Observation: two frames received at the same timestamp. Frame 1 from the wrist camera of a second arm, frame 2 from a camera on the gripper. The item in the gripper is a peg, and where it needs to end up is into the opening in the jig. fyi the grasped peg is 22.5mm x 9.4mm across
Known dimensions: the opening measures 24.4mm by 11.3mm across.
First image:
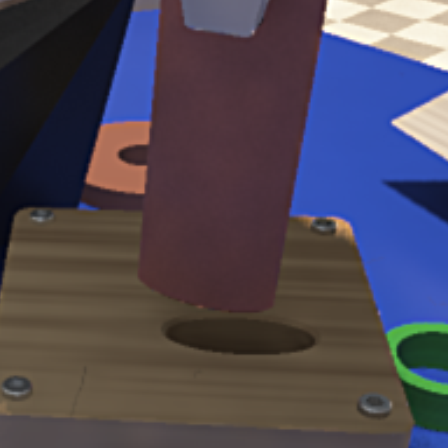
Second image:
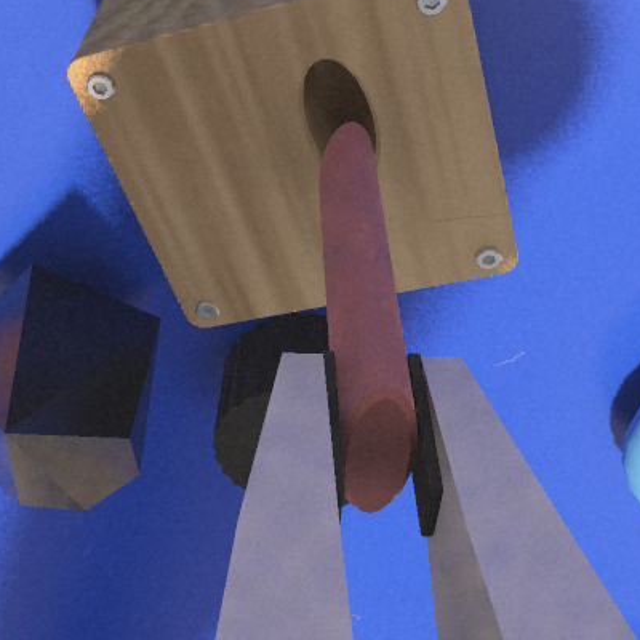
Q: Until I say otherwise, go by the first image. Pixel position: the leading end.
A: (203, 293)

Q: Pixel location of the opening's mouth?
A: (240, 332)

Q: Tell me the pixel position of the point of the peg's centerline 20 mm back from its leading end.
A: (217, 185)

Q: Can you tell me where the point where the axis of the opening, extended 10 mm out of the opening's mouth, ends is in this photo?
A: (247, 280)

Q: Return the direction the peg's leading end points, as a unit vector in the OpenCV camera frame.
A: [0.02, 0.77, 0.64]

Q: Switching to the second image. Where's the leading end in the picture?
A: (346, 176)

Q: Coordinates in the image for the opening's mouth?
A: (340, 123)

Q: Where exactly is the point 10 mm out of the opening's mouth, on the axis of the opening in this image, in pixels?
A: (338, 154)

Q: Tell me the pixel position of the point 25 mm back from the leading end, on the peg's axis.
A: (356, 266)

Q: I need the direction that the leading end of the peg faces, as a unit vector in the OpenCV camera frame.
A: [0.01, -0.61, 0.79]

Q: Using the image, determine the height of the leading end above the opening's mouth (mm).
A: 6.9 mm

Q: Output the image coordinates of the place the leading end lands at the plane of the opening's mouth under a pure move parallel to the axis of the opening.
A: (346, 154)

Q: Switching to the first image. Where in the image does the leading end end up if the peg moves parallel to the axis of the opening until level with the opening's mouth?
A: (199, 329)

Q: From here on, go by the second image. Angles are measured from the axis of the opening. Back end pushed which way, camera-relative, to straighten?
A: Away from the camera.

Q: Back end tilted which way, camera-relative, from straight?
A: Toward the camera.

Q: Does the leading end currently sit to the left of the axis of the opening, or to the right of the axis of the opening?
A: Right

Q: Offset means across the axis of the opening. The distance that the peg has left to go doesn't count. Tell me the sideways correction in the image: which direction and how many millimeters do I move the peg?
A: Left, 1.3 mm

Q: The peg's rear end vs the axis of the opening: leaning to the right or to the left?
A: Right

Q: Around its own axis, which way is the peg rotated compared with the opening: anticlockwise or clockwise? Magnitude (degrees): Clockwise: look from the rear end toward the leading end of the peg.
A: Clockwise, 19 degrees

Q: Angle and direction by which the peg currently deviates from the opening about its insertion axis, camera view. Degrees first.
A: 19° clockwise

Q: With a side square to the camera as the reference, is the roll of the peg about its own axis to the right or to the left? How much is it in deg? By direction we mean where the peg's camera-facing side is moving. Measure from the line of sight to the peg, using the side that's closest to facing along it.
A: Right, 10 degrees

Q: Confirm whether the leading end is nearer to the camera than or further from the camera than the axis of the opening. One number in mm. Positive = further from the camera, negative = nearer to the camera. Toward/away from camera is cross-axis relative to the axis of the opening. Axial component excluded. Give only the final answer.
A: 6.4

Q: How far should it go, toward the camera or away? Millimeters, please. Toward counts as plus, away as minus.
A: +6.4 mm
